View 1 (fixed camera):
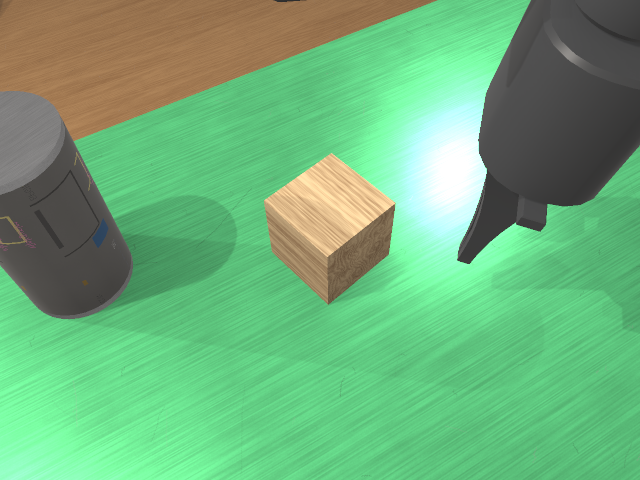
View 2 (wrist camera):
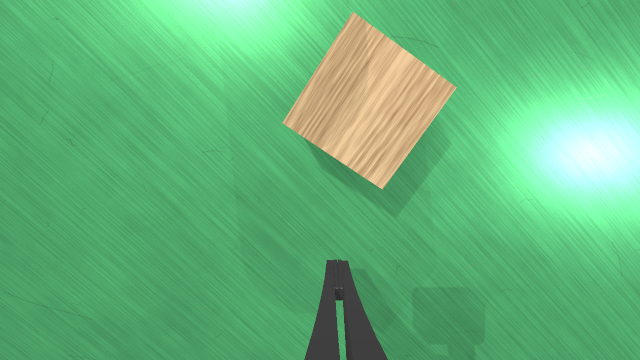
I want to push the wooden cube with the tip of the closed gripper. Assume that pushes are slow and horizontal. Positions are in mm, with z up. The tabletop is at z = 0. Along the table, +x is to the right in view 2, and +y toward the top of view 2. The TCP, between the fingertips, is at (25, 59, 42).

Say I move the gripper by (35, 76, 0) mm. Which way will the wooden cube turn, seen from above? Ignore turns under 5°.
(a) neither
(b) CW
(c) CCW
c

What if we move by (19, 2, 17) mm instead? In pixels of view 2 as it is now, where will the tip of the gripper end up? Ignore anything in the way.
(380, 277)

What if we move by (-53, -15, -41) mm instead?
(252, 256)
